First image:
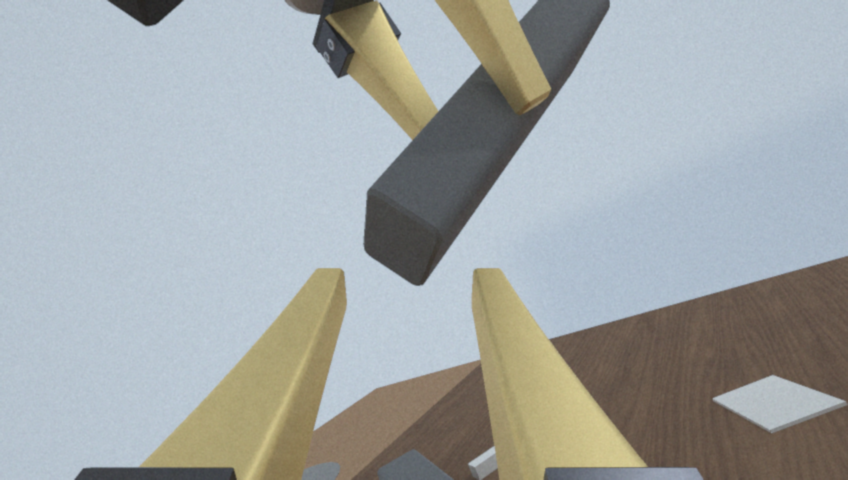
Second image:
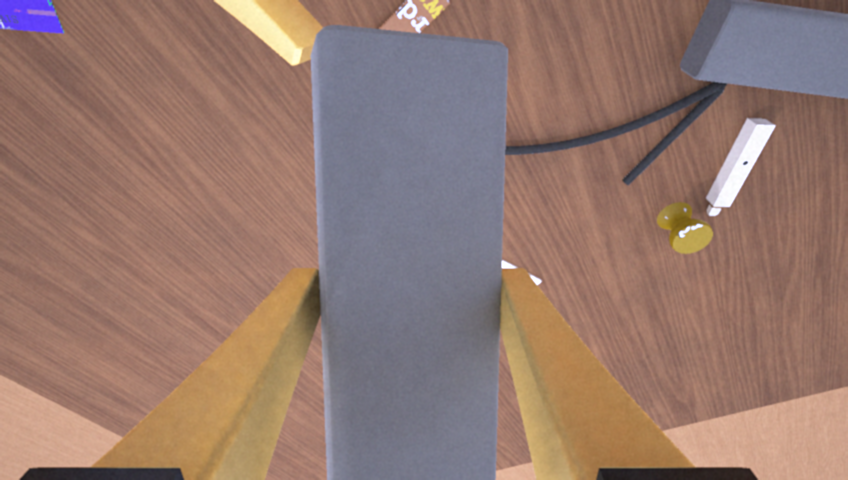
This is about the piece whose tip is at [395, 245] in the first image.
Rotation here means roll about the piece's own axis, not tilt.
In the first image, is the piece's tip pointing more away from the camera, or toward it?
Toward
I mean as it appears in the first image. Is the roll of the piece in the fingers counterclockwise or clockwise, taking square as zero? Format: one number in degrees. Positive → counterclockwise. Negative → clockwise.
18
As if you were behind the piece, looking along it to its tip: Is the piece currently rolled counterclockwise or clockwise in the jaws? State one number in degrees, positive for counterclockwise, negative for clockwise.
-18
